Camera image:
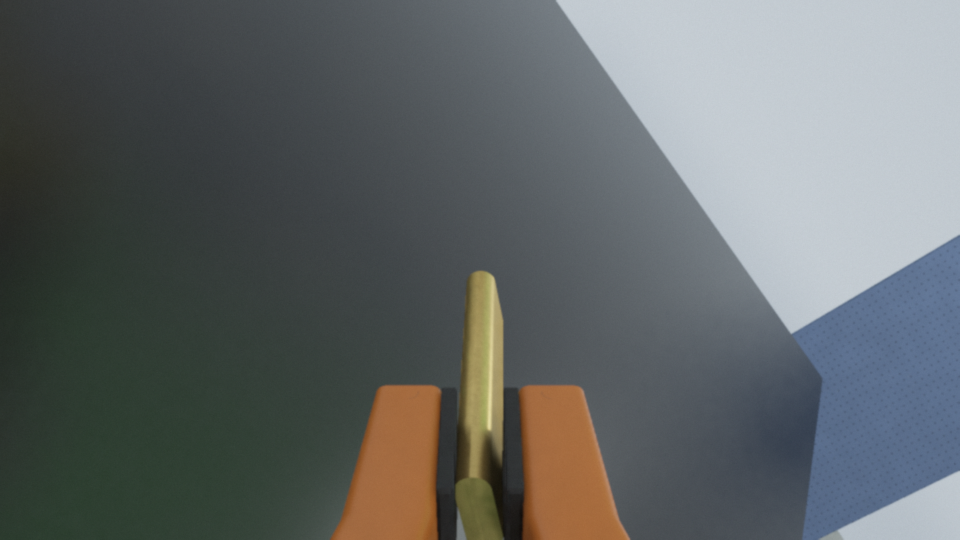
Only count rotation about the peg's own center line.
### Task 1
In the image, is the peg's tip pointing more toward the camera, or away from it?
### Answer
Away
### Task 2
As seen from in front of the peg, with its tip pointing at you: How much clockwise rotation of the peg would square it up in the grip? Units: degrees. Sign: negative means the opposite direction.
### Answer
-10.1
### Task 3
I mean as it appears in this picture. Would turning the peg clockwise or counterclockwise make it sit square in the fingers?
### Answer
Clockwise
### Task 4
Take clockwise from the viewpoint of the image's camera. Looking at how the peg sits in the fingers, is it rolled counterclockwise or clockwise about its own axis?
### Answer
Counterclockwise
